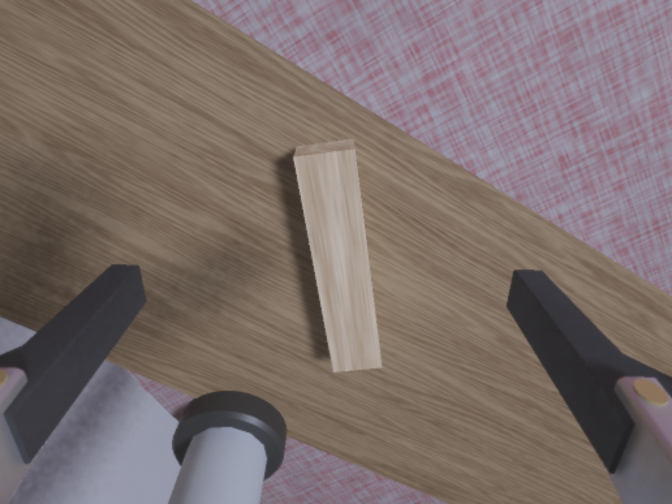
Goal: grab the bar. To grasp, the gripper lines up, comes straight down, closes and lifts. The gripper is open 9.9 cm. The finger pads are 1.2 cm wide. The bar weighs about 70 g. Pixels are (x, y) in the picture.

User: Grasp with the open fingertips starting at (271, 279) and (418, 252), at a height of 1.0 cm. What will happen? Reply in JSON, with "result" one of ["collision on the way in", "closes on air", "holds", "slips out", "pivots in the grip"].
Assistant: {"result": "holds"}
